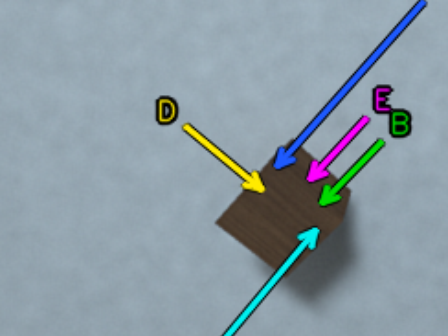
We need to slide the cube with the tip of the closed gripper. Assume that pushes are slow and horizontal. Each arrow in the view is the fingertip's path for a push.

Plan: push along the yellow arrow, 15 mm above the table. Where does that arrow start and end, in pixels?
From (186, 126) to (261, 188)

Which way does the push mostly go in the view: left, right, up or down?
right

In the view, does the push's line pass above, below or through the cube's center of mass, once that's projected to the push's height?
Through it

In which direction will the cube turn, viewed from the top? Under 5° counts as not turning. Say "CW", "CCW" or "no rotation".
no rotation
